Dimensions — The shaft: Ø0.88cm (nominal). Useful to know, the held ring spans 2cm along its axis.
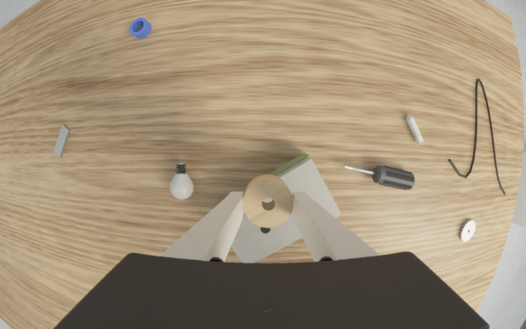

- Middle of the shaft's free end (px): (265, 229)
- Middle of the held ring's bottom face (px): (267, 196)
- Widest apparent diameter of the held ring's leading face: 46 px
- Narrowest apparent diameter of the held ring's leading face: 44 px
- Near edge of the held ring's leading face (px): (267, 174)
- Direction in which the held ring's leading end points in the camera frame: [-0.03, -0.12, 0.99]
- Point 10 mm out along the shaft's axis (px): (265, 234)
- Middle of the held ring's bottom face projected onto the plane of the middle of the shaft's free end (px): (267, 193)
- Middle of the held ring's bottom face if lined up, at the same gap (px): (265, 235)
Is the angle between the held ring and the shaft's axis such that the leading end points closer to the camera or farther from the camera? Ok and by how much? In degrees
1° farther
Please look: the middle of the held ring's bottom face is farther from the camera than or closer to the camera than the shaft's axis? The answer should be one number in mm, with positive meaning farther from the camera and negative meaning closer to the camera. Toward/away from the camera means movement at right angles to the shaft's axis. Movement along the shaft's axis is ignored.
-33.6
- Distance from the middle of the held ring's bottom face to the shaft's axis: 33.7 mm
